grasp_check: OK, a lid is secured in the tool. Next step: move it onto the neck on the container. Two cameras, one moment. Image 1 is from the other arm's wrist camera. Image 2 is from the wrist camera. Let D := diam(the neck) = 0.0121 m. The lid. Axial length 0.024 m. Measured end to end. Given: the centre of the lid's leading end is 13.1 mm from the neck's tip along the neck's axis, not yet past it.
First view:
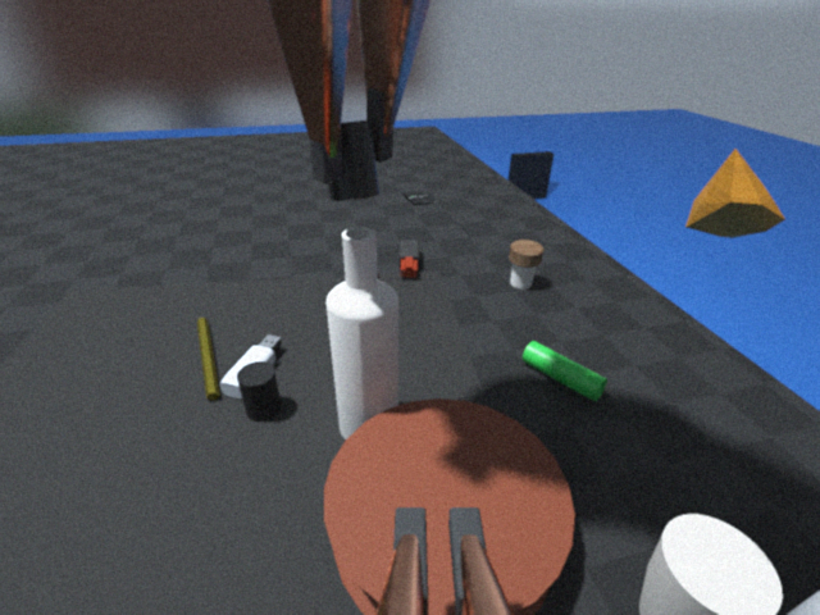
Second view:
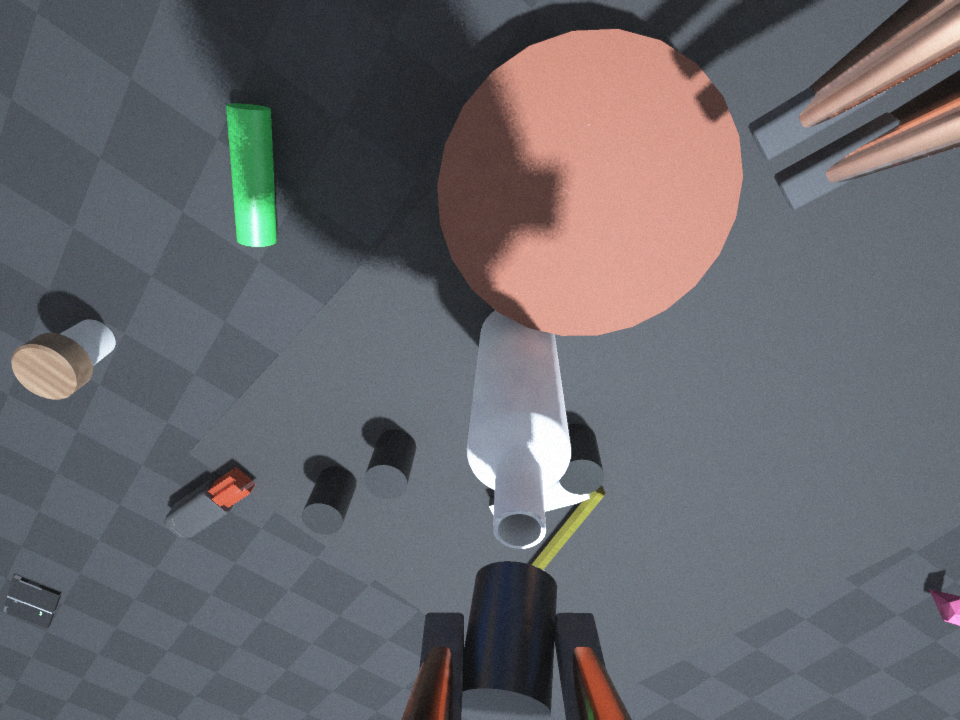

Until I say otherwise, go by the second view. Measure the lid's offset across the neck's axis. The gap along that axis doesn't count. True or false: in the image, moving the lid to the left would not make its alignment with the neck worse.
False

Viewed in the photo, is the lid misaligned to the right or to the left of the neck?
Left

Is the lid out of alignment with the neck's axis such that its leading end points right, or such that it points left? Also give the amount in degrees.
right, 6°

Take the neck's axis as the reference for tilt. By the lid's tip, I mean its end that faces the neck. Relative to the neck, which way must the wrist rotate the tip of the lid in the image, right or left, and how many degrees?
Left, 6 degrees

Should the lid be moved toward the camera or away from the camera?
toward the camera

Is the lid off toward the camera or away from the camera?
away from the camera

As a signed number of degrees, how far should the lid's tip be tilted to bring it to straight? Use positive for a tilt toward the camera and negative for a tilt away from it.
-13°

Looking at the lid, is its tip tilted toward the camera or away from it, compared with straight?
toward

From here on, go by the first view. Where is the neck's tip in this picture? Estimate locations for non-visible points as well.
[359, 233]

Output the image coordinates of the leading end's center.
[355, 196]

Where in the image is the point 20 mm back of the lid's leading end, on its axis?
[345, 135]

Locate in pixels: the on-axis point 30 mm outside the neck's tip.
[354, 147]

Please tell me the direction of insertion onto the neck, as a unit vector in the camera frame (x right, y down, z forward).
[-0.02, 0.83, 0.56]

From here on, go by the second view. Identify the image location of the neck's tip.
[519, 530]

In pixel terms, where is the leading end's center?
[516, 582]

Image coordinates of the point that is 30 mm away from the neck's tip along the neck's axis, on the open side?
[520, 651]

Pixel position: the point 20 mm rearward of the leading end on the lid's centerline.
[505, 685]

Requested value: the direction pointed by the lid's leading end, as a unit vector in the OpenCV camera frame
[0.15, -0.66, 0.74]

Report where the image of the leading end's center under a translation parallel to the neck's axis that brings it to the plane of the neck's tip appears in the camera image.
[516, 535]

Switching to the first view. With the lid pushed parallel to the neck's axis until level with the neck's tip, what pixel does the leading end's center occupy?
[356, 231]

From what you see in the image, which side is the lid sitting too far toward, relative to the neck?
The left
